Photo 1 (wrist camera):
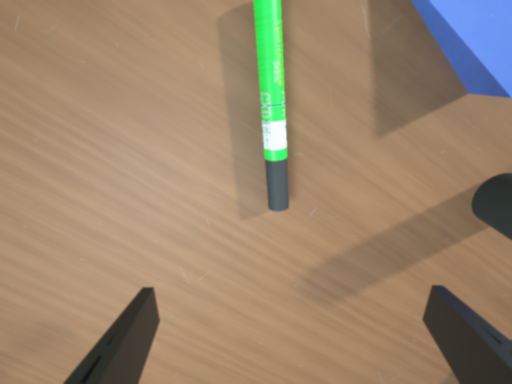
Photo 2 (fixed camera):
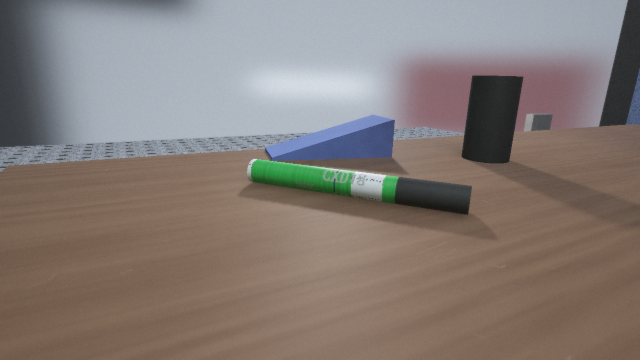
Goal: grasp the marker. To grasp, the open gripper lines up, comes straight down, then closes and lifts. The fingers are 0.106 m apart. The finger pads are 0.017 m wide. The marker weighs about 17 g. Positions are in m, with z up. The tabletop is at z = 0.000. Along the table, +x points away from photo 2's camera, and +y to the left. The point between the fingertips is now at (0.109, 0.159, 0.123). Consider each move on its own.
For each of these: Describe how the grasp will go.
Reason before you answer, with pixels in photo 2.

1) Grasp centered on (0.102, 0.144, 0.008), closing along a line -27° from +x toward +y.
Open fingertips: (466, 236) and (483, 180)
Their height above the table: 0.008 m
Way in: clear.
The fingers overlap it by 0.008 m from their tips.
Width at the pads: 0.015 m
Once gripped, the pads press on it about 5° from head-on.
Weight: about 17 g
Center of mass: (350, 183), 0.068 m horizontally from the middle of where it's gripped
The pads can hold that.
Answer: It's held firmly, and lifts cleanly.

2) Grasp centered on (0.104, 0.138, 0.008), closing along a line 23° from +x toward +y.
Open fingertips: (424, 178) and (585, 241)
Their height above the table: 0.008 m
Way in: clear.
The fingers overlap it by 0.009 m from their tips.
They only catch its edge, so the first finger pushes it aside.
Answer: A finger catches its edge, and pushes it aside.

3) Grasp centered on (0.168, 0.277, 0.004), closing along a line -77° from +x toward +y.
Open fingertips: (174, 175) and (324, 171)
Their height above the table: 0.004 m
Way in: clear.
The fingers overlap it by 0.012 m from their tips.
They meet a corner or a slope.
That's too steep for friction to hold.
Answer: It slips out as the fingers close.
